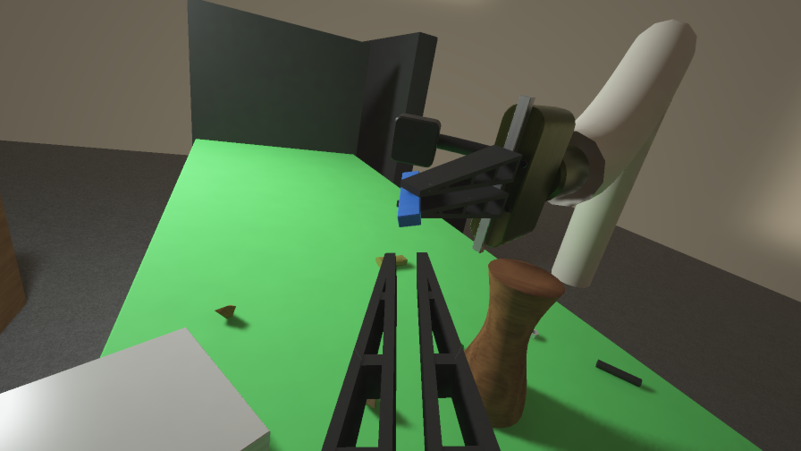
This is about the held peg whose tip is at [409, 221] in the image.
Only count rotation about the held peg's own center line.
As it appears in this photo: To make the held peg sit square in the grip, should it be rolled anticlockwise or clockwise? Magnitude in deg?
clockwise, 18°
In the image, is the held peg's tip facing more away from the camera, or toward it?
toward
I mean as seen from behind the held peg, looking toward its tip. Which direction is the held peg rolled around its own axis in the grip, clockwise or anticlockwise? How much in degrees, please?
clockwise, 18°
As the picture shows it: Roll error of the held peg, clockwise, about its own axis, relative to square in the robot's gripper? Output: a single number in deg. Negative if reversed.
-18
